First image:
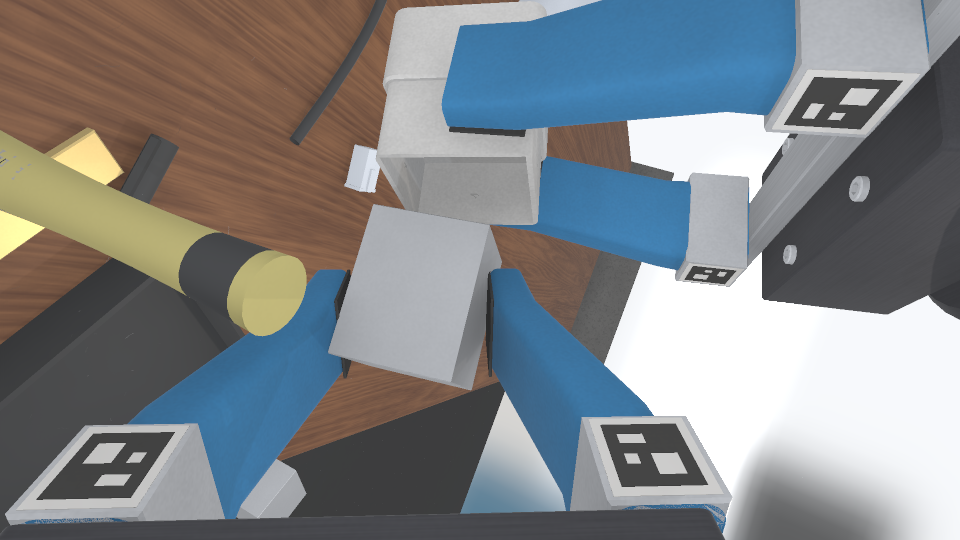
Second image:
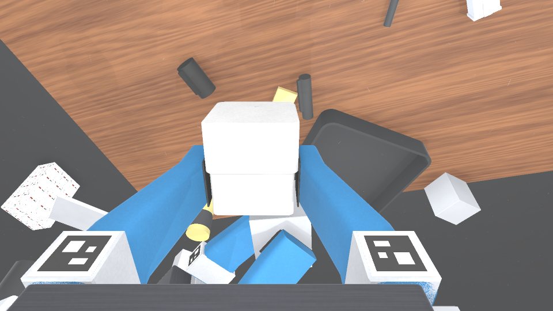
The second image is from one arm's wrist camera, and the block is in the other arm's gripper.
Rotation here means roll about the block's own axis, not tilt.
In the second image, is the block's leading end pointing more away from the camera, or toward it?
Toward
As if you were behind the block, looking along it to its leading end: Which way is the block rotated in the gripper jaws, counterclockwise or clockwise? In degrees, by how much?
10° counterclockwise
